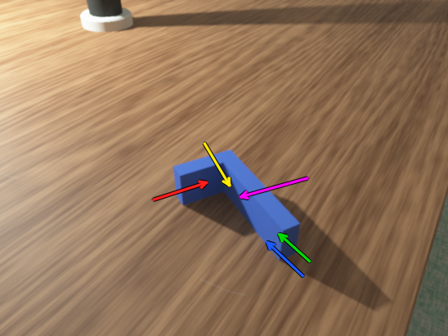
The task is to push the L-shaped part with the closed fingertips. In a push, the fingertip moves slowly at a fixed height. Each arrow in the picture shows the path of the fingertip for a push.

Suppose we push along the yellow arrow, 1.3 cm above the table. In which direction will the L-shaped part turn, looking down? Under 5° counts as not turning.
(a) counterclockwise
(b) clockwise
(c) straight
c
